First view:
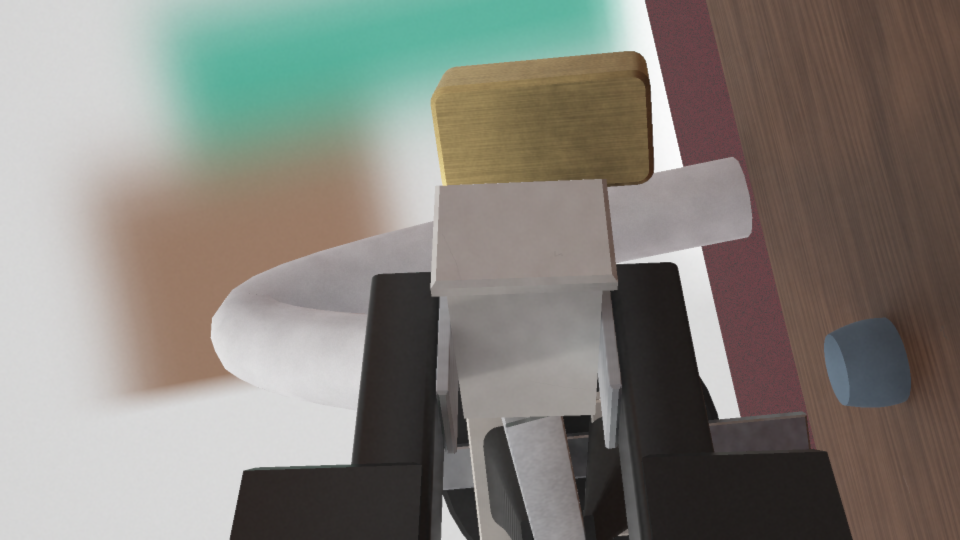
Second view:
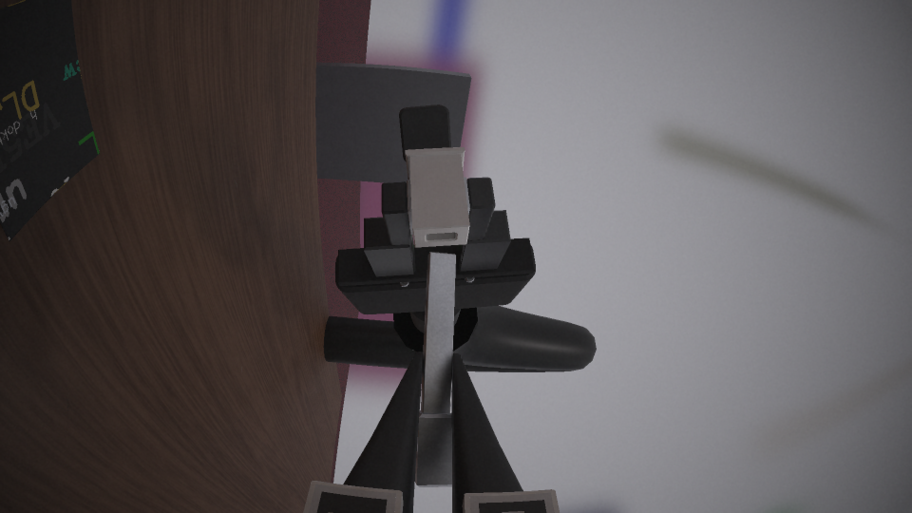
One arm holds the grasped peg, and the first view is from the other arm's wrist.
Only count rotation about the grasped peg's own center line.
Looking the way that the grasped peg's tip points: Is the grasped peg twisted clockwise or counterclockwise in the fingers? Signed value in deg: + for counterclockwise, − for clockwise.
-12
